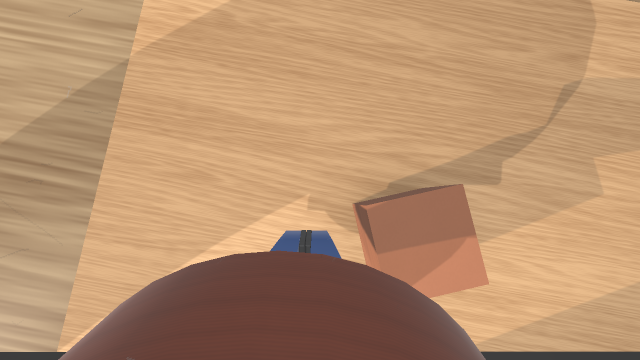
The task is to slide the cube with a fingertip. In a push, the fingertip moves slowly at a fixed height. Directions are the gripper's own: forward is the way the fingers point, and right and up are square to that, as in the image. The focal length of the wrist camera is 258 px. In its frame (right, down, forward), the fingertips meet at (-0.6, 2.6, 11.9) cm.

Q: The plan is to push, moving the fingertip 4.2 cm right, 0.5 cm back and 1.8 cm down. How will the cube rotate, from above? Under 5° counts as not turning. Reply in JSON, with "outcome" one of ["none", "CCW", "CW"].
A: {"outcome": "CCW"}

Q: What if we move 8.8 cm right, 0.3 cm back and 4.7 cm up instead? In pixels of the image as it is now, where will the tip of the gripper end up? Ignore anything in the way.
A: (516, 132)

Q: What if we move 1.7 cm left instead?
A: (269, 235)
